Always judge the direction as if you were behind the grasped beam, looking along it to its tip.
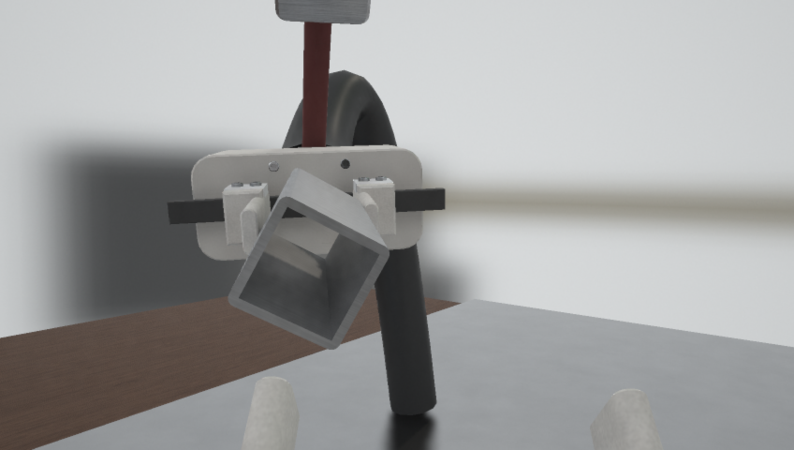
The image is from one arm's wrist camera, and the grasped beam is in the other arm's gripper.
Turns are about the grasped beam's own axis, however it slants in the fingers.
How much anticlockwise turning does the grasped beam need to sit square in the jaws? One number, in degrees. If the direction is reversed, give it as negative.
-31
